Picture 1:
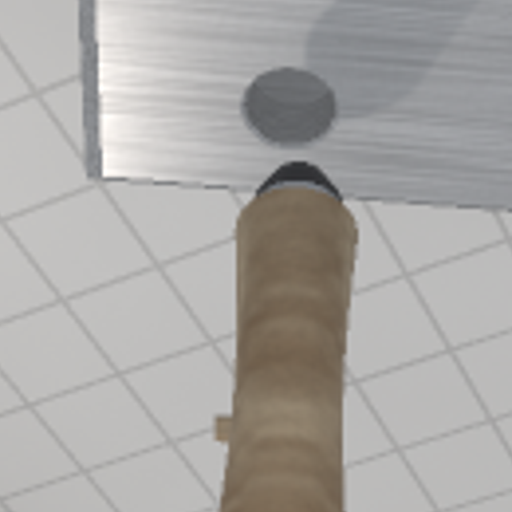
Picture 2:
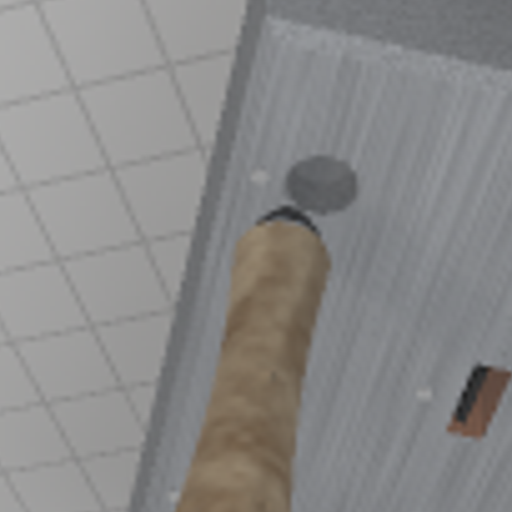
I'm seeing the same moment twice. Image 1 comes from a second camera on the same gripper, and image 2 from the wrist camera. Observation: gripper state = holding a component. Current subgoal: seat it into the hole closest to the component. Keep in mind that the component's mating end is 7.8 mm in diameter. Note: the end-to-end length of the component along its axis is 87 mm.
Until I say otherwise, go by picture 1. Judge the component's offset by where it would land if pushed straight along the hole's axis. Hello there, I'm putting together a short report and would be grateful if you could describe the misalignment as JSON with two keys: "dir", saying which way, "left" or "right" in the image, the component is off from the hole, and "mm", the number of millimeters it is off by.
{"dir": "right", "mm": 1.4}
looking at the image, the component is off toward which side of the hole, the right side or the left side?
the right side
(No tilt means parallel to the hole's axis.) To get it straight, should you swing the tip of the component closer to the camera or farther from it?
farther
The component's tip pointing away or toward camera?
toward
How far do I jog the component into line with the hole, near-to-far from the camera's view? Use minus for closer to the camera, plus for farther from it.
-3.3 mm
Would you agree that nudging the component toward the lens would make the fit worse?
No
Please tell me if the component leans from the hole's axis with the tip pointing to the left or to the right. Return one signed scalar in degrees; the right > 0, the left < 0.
-1
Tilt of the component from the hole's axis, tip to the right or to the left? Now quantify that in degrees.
Left, 1°
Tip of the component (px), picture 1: (299, 182)
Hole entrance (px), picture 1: (289, 109)
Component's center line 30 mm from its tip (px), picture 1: (286, 438)
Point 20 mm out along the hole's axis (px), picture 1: (277, 250)
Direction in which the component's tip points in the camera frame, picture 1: [-0.02, -0.76, 0.65]
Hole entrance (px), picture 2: (322, 187)
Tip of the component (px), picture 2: (289, 223)
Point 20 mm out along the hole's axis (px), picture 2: (317, 301)
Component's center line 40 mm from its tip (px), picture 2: (238, 488)
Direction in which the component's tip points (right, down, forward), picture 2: [0.10, -0.68, 0.72]
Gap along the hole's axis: 6.2 mm
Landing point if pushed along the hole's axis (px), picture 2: (291, 191)
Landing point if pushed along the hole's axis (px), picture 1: (302, 141)
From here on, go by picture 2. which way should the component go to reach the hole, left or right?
right
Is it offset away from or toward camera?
Away
